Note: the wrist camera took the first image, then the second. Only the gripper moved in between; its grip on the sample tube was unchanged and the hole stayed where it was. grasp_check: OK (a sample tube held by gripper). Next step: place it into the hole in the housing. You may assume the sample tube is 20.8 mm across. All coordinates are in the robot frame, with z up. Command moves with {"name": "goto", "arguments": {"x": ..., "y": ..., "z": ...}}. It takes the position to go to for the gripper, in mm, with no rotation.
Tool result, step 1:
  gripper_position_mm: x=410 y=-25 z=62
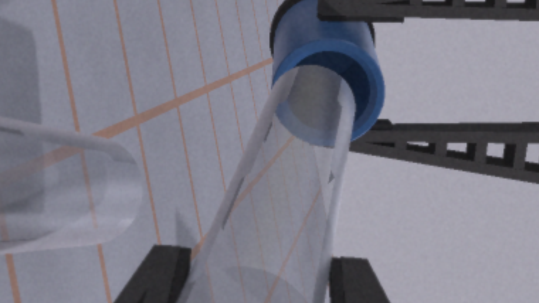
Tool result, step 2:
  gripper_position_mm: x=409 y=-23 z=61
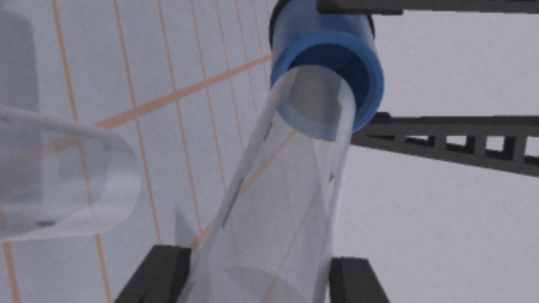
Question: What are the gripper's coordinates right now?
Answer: x=409 y=-23 z=61

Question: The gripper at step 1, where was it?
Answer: x=410 y=-25 z=62
